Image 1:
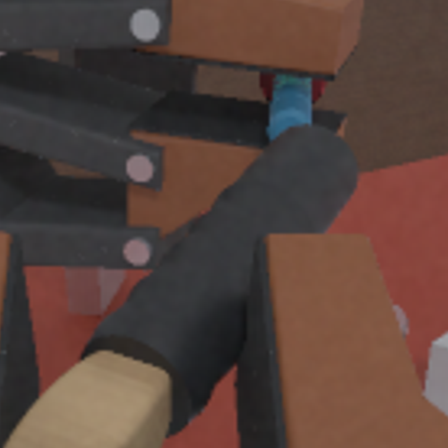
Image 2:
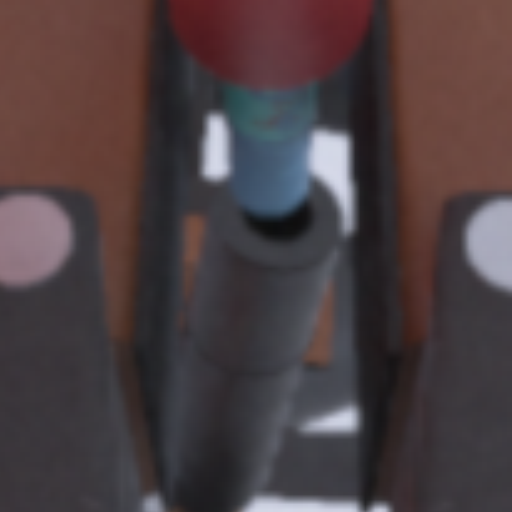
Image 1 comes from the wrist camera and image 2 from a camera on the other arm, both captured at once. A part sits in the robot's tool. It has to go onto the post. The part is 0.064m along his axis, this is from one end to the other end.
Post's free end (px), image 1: [289, 132]
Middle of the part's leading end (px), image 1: [312, 168]
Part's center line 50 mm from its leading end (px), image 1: [120, 404]
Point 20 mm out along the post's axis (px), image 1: [286, 180]
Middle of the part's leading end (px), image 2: [277, 212]
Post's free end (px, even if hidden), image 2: [268, 178]
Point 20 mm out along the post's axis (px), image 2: [268, 255]
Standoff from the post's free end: 17.1 mm
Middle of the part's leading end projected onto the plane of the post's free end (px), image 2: [279, 141]
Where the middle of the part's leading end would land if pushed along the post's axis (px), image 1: [312, 128]
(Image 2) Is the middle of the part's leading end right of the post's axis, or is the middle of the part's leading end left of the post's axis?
Right
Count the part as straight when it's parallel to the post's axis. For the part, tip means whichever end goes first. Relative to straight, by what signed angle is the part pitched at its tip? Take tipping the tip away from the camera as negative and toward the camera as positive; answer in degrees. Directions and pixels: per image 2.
-19°
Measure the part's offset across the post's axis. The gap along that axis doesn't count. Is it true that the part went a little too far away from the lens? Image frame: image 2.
Yes
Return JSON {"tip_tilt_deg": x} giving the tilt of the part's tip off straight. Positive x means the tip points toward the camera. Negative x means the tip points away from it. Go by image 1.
{"tip_tilt_deg": 7}
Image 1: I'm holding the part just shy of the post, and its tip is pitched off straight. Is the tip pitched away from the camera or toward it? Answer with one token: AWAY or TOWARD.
TOWARD
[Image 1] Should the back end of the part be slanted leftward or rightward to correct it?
It should be slanted rightward.
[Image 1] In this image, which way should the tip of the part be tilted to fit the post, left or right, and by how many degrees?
Left, 20 degrees
